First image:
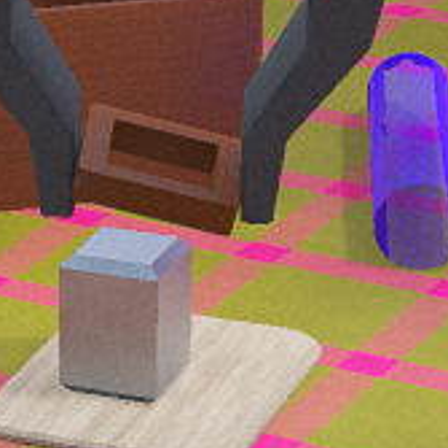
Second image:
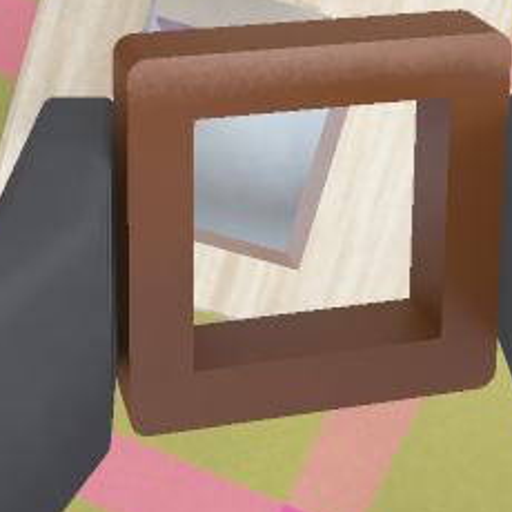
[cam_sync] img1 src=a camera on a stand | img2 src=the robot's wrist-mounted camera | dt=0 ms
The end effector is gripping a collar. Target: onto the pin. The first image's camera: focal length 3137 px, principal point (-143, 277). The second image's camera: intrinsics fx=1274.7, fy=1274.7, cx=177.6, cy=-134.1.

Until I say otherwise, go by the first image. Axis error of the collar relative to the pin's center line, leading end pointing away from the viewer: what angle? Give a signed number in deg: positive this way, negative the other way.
6
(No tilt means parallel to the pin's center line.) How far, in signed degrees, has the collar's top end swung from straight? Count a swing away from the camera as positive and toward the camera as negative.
-6°
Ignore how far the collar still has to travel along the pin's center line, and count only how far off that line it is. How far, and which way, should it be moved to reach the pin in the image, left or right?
4.9 mm left
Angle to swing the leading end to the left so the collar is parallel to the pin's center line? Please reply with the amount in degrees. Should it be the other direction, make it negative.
-13
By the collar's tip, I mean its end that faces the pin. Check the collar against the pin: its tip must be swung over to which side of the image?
Right
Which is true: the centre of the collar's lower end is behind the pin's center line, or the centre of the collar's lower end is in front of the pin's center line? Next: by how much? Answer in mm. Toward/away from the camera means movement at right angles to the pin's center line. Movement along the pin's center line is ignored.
0.0 mm
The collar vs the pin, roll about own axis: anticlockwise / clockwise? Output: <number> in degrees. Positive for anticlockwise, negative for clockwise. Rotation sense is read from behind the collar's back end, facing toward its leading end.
17
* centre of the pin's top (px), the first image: (126, 245)
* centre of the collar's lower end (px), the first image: (155, 184)
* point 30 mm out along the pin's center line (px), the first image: (127, 80)
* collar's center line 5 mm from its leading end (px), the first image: (162, 158)
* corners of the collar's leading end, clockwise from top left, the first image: (83, 131), (237, 170), (230, 239), (69, 198)
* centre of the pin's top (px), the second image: (227, 151)
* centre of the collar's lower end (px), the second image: (296, 198)
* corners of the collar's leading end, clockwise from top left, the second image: (111, 33), (475, 6), (460, 344), (115, 391)
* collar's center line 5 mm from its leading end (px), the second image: (318, 228)
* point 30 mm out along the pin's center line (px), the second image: (241, 314)
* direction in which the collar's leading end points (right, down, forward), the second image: [-0.23, -0.18, 0.96]
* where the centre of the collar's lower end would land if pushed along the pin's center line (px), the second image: (285, 148)
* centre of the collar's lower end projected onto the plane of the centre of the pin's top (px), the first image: (154, 245)
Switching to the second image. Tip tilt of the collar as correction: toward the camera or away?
As correction, the tip should be tilted 7° away from the camera.
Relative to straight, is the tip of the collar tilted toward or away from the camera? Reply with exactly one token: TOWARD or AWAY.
TOWARD
